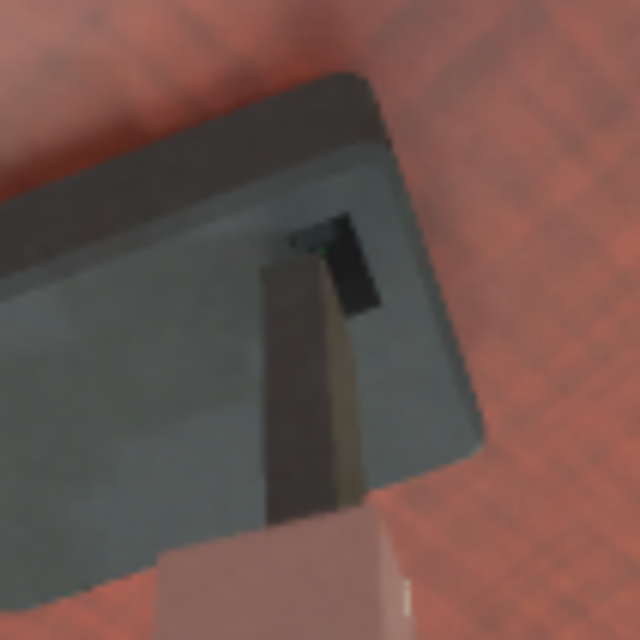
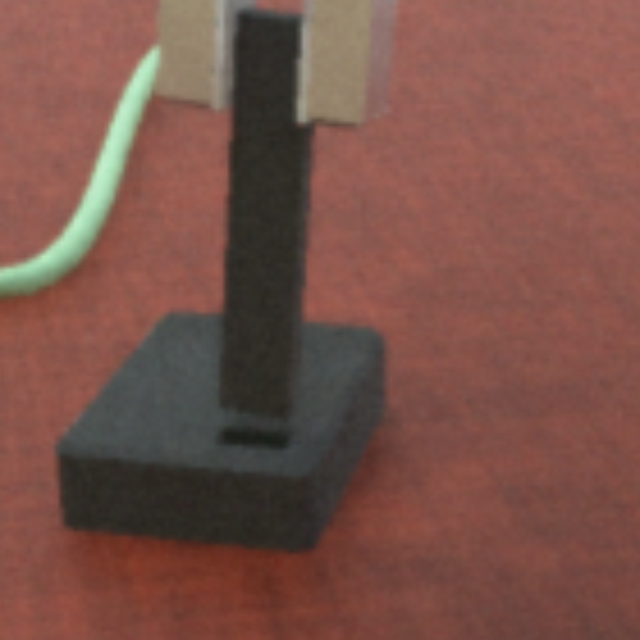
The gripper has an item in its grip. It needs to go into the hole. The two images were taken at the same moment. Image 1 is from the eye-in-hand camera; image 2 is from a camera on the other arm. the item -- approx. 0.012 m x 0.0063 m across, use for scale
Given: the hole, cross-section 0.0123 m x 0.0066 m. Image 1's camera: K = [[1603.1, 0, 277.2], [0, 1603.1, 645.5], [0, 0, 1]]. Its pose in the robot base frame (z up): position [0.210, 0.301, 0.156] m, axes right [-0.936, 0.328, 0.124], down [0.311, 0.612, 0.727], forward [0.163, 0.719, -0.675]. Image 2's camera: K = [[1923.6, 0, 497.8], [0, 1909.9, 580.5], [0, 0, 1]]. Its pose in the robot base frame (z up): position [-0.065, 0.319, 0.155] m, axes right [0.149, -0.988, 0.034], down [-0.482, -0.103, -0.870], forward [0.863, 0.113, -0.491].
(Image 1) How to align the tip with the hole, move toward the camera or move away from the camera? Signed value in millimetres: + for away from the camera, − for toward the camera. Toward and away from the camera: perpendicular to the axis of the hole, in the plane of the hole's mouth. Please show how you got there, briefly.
Image 1: tip at (308, 305), hole at (336, 271)
Image 2: tip at (258, 409), hole at (253, 438)
Let g be the gap along the axis, d the offset away from image 1's camera, and s the offset to the right in image 1
s ≈ -3.6 mm
In image 1 it looks 2.5 mm out along the axis: 0.57 g + 0.82 d + 0.02 s = 2.5
In image 2 it looks 4.9 mm out along the axis: 0.9 g + 0.16 d - 0.39 s = 4.9
Solving: g = 3.8 mm, d = 0.5 mm
Answer: -0.5
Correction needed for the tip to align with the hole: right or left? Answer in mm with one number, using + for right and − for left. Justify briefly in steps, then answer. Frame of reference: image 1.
Tip at (308, 305), hole at (336, 271)
Gap along the axis ≈ 3.8 mm
Pushed straight in, it lands at (303, 284)
Its miss has a component of 35.0 px left
Scale that way ≈ 9.66 px/mm
Offset = 35.0 / 9.66 = 3.6 mm
Answer: 3.6
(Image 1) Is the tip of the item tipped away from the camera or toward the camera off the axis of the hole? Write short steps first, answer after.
If it were straight, the item would be seen about 36° from end-on
It's seen about 34° from end-on
Its rear end leans 36 - 34 = 2° toward the camera, so its tip points away from the camera
Answer: Away
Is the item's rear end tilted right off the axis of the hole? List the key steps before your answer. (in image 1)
Tip at (308, 305)
20 mm back along its center line: (314, 427)
If it were straight, that would be at (337, 429)
The difference has a component of 21.6 px left
At about 10.66 px/mm, that's 21.6 / 10.66 = 2.0 mm
Its rear end leans asin(2.0 / 20) = 6° that way, so its tip points right
Answer: No
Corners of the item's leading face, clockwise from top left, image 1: (260, 265), (321, 248), (353, 343), (295, 359)
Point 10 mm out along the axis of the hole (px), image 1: (351, 328)
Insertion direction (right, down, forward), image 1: [-0.12, -0.73, 0.68]
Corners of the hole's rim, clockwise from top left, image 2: (223, 426), (294, 433), (284, 449), (212, 443)
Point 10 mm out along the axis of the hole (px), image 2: (252, 383)
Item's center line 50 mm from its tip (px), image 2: (273, 113)
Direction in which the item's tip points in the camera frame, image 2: [-0.10, 0.91, 0.41]
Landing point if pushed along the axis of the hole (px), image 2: (258, 429)
